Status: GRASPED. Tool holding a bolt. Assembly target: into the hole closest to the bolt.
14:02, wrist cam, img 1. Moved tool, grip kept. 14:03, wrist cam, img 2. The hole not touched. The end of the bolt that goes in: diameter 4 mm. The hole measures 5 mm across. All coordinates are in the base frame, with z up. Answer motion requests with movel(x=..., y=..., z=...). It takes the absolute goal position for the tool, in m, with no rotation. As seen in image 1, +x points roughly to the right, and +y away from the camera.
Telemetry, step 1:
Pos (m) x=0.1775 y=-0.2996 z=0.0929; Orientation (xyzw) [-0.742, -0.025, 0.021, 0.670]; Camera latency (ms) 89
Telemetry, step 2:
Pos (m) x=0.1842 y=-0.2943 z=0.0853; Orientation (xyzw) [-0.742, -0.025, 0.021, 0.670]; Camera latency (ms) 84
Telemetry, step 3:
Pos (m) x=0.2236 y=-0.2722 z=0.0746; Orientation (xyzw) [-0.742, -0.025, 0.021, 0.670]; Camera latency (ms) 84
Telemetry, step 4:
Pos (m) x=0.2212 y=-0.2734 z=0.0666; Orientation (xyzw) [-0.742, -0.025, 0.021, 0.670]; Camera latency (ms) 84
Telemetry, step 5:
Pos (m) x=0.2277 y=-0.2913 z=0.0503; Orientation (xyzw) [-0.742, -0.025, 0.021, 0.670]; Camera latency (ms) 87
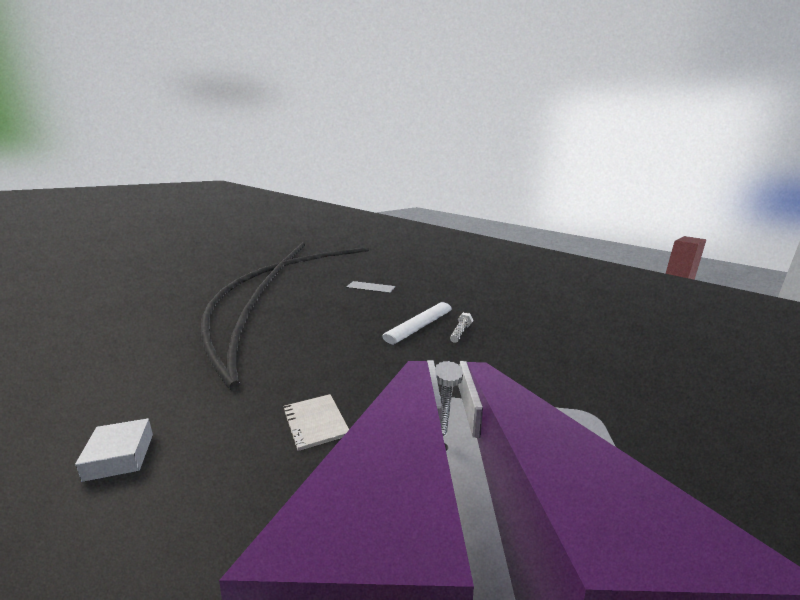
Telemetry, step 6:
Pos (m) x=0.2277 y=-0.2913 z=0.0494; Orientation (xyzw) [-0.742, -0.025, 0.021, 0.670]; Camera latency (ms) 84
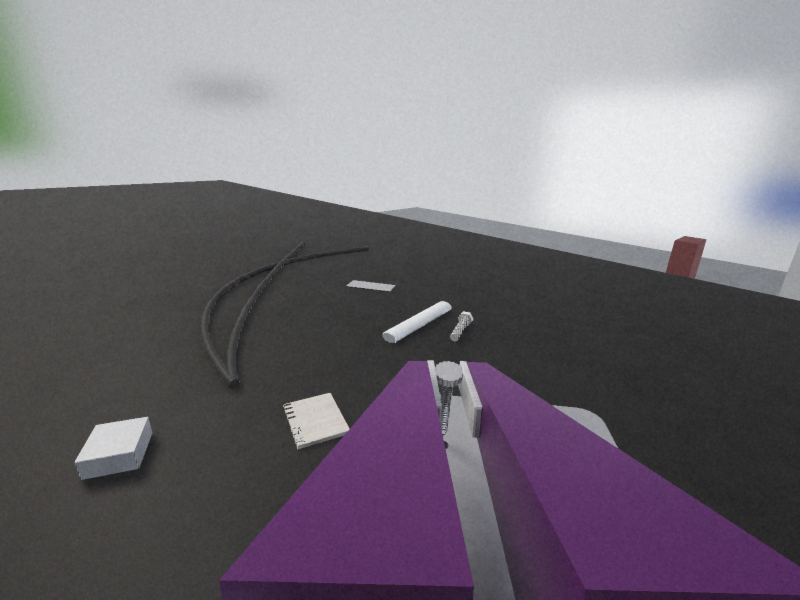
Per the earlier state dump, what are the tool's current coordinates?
x=0.2277 y=-0.2913 z=0.0494
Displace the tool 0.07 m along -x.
movel(x=0.1577, y=-0.2913, z=0.0494)
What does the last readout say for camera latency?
84 ms
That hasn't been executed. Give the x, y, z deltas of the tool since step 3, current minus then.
x=0.0041 y=-0.0191 z=-0.0252
